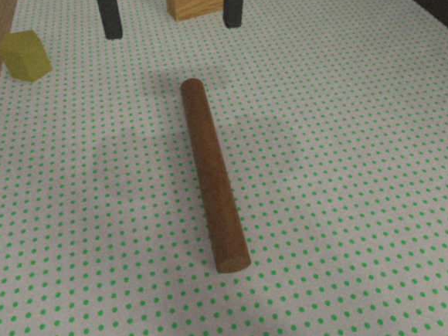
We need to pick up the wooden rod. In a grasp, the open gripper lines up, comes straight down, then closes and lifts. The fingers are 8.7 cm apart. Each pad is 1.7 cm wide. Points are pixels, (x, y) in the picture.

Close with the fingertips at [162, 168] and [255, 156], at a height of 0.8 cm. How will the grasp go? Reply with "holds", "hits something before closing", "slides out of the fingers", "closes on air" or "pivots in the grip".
holds
